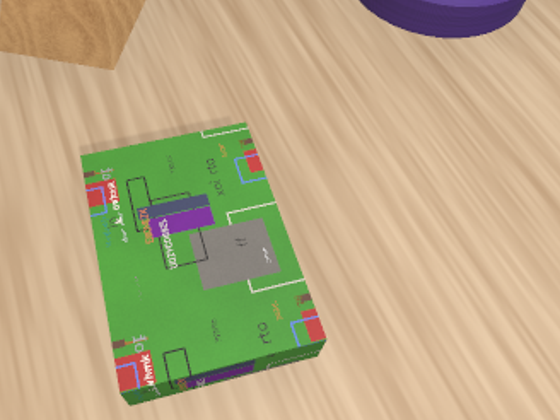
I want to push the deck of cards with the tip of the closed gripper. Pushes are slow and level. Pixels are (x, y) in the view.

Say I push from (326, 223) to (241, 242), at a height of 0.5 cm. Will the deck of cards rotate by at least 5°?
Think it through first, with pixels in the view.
In the view, it goes mostly left.
The center of mass is at (193, 251). Projected to the push's height, it's at (193, 256).
The push's line passes through the center of mass.
Pushing left, through the center of mass, slides it with almost no turn.
Answer: No.
